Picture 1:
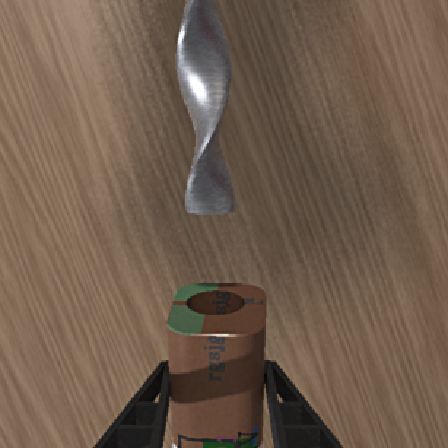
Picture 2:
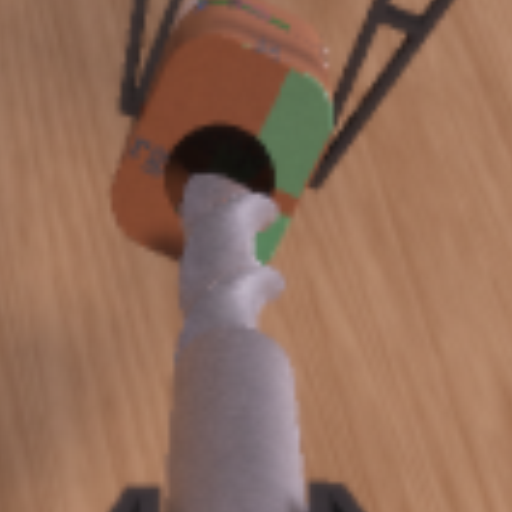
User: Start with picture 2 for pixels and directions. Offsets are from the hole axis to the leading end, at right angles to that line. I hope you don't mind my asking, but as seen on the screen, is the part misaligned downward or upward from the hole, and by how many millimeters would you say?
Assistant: Upward, 2.2 mm
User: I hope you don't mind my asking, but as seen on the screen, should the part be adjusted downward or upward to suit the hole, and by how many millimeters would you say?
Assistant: Downward, 2.2 mm
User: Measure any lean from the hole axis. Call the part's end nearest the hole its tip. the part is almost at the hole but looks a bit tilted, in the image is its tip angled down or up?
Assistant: its tip is angled up.
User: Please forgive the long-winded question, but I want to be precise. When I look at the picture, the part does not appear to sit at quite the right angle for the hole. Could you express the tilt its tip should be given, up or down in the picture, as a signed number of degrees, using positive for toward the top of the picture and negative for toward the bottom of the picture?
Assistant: -2.4°
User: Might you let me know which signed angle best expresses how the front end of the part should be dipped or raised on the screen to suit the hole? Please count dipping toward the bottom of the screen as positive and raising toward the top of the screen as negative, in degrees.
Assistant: +2.4°
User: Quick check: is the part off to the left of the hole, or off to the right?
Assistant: It's off to the right.
